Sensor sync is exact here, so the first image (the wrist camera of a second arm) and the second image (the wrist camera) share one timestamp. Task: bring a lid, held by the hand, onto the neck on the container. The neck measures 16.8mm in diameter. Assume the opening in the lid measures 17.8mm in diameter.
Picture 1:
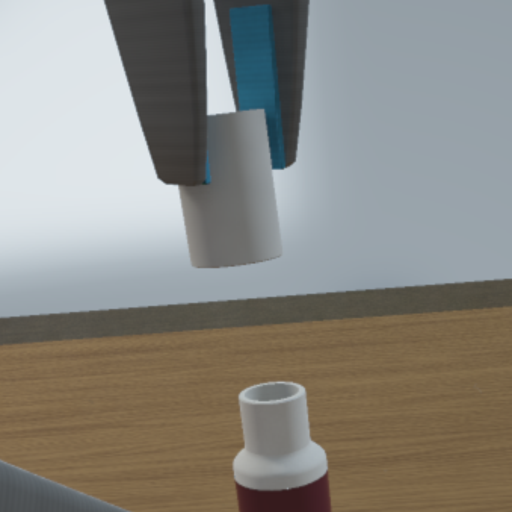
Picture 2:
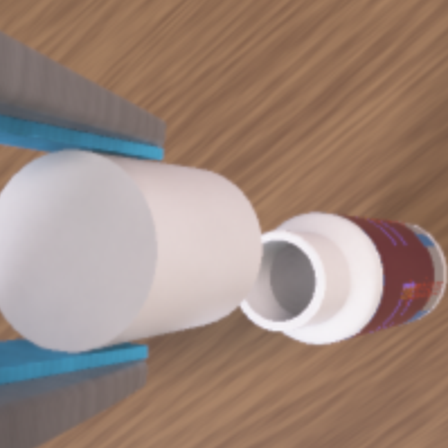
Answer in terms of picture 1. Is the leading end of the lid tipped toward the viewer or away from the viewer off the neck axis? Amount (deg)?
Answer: 3° toward

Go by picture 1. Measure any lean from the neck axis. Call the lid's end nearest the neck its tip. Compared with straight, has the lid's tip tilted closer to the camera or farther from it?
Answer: Closer to the camera.

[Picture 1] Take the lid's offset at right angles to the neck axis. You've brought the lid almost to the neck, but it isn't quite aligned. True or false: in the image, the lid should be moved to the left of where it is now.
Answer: False

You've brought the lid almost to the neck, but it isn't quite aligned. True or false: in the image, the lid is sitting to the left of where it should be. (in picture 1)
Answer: True

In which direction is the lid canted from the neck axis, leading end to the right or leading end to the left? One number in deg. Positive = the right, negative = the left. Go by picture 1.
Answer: 2

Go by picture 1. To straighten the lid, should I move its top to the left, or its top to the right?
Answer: Top to the right

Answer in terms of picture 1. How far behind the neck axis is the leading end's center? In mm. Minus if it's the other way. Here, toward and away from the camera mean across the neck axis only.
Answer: -3.5

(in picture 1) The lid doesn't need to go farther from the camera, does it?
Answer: Yes, it does.
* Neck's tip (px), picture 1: [271, 392]
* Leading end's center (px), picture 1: [237, 259]
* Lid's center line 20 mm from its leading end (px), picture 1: [223, 168]
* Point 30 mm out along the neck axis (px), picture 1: [257, 271]
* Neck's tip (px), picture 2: [277, 280]
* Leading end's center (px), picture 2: [189, 246]
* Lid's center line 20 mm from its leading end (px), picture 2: [118, 248]
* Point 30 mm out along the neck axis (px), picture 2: [196, 286]
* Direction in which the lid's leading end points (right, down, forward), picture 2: [0.39, 0.10, 0.92]
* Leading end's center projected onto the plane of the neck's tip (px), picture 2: [282, 247]
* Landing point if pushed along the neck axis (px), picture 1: [254, 398]
